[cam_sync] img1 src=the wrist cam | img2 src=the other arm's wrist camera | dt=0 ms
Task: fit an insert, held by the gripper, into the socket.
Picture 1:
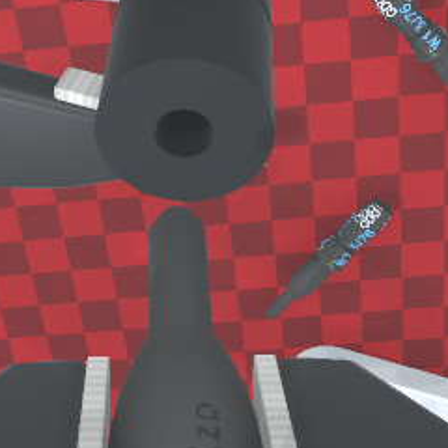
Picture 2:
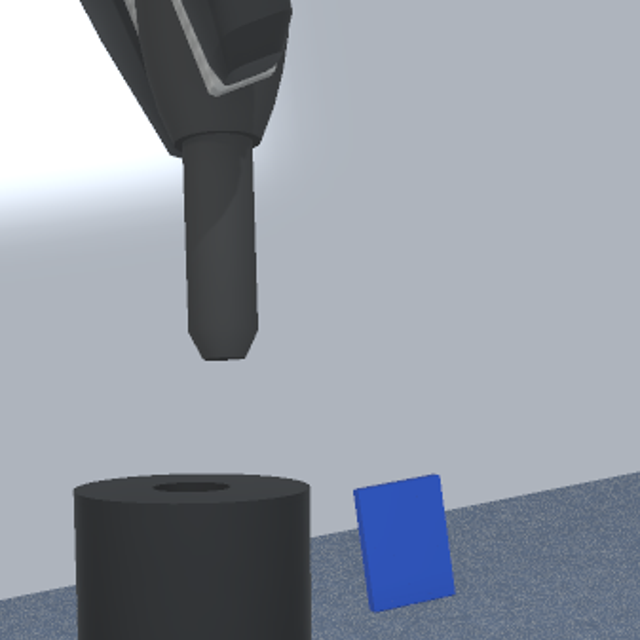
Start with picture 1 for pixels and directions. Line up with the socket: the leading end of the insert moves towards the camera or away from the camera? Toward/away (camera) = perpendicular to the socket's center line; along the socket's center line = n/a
towards

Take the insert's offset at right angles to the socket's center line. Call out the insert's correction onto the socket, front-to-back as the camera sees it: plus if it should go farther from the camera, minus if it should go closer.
-2.5 mm

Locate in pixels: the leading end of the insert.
(176, 218)

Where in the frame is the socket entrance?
(183, 133)

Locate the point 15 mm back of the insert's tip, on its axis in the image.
(181, 348)

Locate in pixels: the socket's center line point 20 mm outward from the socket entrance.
(170, 286)

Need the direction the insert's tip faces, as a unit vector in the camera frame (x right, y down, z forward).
[-0.01, -0.61, 0.79]

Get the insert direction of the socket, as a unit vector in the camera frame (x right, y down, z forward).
[0.08, -0.61, 0.79]

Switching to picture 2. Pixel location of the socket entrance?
(191, 486)

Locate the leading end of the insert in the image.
(224, 358)

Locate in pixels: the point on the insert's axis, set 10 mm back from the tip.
(219, 218)

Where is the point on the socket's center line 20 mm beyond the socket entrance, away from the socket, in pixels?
(186, 205)

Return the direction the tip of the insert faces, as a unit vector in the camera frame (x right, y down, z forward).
[0.03, 1.00, 0.02]

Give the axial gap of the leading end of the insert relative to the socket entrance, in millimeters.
9.2

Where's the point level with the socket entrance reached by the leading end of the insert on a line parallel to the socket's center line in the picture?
(225, 486)

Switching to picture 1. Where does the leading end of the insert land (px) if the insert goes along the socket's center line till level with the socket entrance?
(182, 154)

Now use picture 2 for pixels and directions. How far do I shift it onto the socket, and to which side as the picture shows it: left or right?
2.5 mm to the left

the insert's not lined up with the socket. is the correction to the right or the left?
to the left
